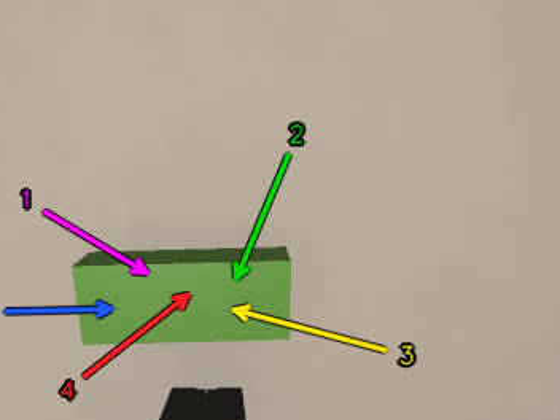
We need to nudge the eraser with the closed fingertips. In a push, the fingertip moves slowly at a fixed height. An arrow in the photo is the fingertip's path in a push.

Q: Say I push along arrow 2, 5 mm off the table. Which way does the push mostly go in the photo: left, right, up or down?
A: down

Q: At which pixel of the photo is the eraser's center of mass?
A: [187, 294]

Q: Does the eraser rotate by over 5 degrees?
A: Yes.
